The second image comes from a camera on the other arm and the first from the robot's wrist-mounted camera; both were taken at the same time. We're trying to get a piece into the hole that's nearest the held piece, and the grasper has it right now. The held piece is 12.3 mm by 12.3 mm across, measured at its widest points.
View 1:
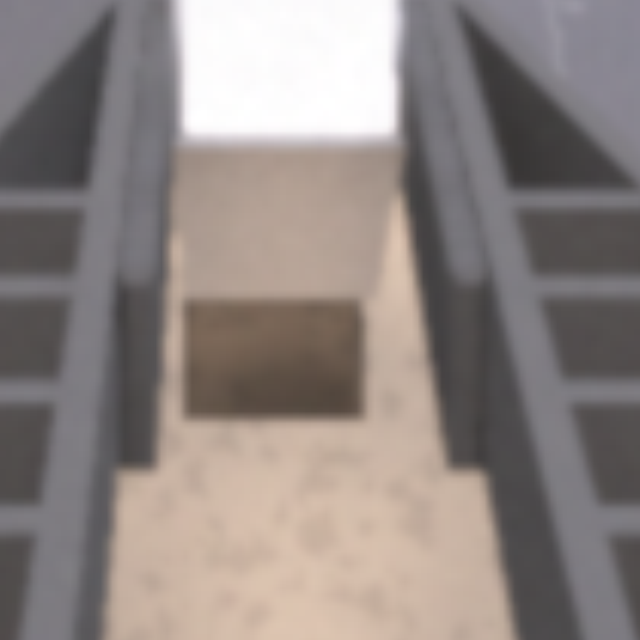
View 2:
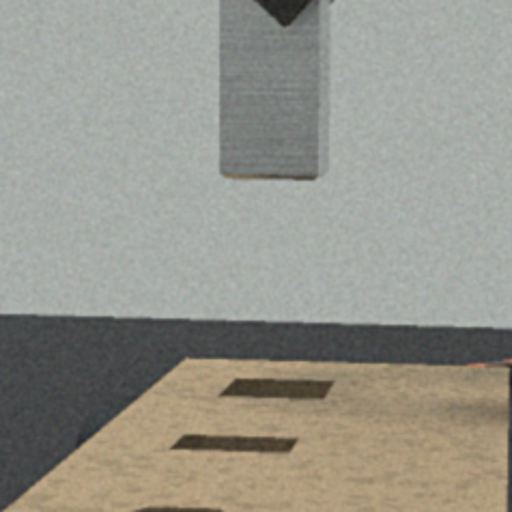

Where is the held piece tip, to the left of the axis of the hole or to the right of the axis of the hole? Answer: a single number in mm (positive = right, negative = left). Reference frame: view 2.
0
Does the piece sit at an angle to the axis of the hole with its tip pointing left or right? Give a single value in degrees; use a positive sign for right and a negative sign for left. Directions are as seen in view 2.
0
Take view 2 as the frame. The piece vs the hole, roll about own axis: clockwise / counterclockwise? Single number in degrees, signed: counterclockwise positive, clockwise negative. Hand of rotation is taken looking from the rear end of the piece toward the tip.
0
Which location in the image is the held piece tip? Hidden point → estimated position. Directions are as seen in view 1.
(278, 208)
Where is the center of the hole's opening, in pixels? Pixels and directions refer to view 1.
(273, 327)
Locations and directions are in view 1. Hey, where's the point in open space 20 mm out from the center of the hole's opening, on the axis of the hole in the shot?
(277, 247)
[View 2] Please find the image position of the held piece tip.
(275, 177)
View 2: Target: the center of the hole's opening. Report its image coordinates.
(278, 388)
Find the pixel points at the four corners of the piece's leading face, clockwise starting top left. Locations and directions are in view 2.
(226, 178), (240, 174), (323, 175), (313, 180)
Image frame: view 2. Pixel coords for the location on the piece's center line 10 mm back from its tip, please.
(276, 97)
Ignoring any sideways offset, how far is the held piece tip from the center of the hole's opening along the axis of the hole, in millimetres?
27 mm
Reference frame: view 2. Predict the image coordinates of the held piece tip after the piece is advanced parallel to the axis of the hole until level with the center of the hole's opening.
(275, 388)
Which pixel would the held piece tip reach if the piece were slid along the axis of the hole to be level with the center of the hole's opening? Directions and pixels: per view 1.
(273, 322)
